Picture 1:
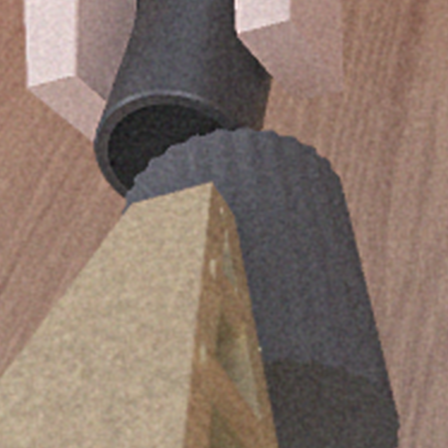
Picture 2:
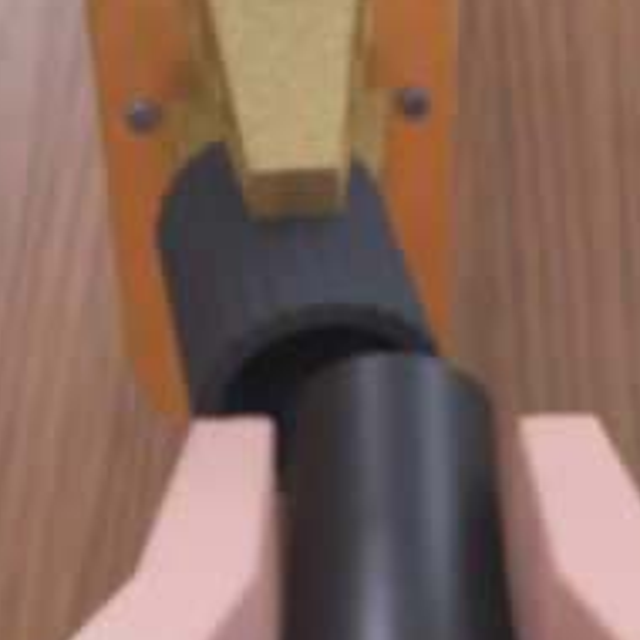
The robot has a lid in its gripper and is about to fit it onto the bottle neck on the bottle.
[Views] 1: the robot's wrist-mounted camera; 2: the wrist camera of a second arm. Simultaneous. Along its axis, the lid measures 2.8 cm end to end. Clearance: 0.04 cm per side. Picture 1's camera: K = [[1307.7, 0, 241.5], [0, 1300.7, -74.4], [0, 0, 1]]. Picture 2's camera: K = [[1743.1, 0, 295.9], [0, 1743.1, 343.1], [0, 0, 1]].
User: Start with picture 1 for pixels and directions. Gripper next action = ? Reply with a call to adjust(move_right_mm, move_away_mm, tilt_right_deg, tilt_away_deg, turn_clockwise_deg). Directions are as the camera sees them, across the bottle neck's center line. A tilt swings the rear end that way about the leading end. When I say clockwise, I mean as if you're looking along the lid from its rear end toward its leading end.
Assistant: adjust(-7.6, -0.6, -14, -1, 0)
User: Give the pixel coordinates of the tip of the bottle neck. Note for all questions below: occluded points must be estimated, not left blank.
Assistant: (173, 158)
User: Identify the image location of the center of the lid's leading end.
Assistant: (234, 212)
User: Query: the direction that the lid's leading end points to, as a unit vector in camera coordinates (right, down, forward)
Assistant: [-0.11, -0.54, 0.84]
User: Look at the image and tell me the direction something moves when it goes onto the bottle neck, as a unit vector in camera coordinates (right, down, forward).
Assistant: [0.13, -0.49, 0.86]
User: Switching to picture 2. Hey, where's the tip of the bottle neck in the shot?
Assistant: (391, 418)
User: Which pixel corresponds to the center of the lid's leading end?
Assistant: (321, 403)
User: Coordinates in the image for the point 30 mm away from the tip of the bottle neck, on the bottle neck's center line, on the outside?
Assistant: (383, 177)
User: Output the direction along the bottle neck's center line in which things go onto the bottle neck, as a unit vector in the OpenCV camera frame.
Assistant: [-0.01, 0.75, -0.66]
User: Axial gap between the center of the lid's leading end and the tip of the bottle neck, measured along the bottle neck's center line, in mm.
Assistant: 5.4 mm
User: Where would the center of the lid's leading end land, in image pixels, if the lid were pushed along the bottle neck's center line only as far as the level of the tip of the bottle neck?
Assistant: (321, 451)
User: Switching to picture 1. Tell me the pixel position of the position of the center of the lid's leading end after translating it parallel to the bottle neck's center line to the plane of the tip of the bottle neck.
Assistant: (241, 178)
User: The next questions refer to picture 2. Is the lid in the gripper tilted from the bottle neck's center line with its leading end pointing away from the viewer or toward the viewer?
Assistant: toward
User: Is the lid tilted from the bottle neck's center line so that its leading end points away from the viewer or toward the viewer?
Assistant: toward
